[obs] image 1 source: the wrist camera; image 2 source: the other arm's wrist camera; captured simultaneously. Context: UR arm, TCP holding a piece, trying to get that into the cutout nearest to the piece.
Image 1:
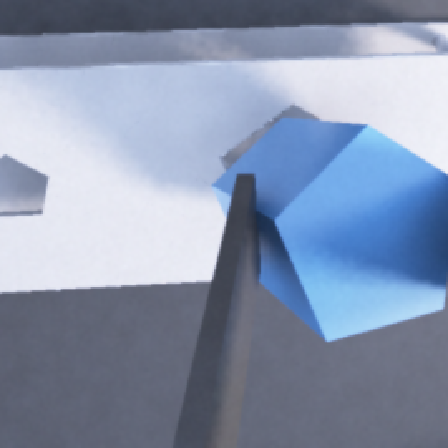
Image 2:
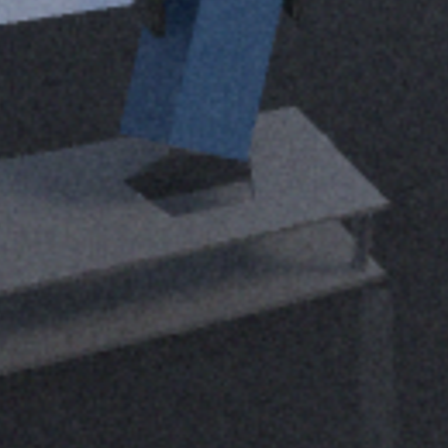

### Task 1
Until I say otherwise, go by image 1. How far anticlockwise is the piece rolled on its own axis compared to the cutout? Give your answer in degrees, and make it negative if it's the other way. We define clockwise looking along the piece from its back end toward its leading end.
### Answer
-1
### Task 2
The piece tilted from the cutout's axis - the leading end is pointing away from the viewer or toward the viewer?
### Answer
away
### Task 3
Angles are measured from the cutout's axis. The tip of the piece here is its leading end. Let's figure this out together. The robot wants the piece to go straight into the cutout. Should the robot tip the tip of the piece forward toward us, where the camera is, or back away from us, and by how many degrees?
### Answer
Forward toward us, 26 degrees.
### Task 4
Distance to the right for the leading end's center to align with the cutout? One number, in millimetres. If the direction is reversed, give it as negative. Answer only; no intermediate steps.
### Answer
+1.6
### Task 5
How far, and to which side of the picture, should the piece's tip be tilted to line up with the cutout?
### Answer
19° to the right
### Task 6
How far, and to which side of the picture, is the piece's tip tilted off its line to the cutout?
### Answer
19° to the left
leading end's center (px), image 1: (290, 197)
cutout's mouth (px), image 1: (297, 175)
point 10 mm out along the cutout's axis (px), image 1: (296, 196)
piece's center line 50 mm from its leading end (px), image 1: (375, 233)
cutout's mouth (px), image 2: (193, 179)
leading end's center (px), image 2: (187, 148)
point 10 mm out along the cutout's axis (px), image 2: (192, 149)
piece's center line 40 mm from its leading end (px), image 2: (217, 13)
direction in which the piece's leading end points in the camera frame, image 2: [-0.20, 0.98, -0.09]
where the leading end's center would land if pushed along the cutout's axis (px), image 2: (188, 180)
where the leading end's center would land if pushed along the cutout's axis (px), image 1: (292, 175)
